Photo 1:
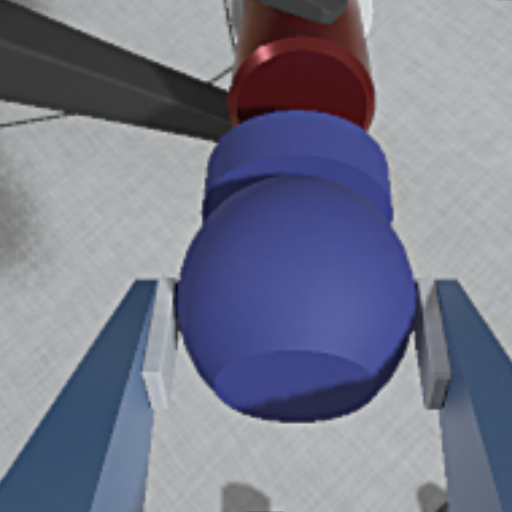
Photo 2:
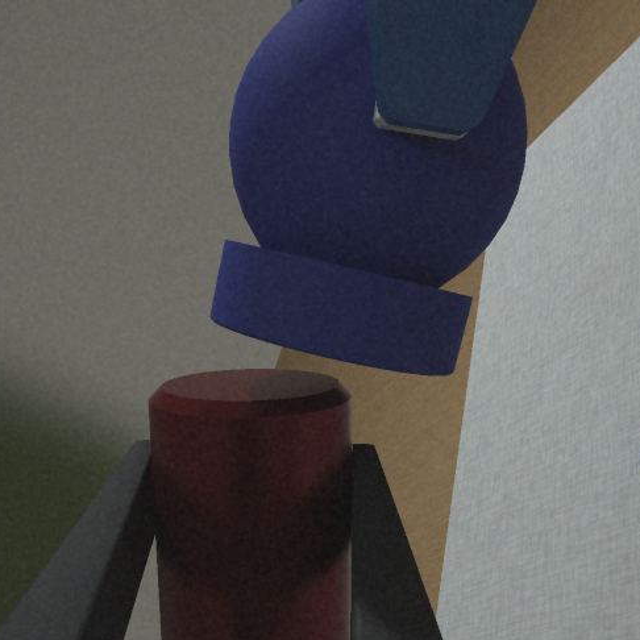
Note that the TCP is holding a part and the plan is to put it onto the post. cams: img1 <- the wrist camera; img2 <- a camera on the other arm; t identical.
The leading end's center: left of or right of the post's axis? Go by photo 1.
Left
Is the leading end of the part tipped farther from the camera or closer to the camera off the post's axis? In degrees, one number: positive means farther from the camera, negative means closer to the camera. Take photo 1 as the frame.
-13
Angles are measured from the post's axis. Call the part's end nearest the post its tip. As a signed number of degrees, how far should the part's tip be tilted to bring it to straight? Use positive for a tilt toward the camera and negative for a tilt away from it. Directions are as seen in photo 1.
-13°
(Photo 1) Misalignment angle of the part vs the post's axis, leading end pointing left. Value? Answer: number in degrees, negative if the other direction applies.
0
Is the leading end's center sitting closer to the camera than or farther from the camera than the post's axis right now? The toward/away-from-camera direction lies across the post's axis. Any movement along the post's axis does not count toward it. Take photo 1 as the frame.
Farther
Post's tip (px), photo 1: (301, 110)
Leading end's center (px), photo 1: (297, 175)
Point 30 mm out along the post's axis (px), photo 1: (302, 234)
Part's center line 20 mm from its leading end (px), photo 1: (296, 283)
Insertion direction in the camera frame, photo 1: [0.00, -0.56, 0.83]
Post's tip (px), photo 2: (251, 382)
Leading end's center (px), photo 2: (332, 344)
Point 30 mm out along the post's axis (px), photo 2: (244, 108)
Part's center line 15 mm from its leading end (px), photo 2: (361, 215)
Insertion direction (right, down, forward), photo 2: [0.00, 0.98, 0.20]
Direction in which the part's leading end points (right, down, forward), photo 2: [-0.22, 0.96, 0.16]
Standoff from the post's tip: 4 mm
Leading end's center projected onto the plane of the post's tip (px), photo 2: (332, 381)
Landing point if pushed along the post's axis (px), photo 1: (297, 160)
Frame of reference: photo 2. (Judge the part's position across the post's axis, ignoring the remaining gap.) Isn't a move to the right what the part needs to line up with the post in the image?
No
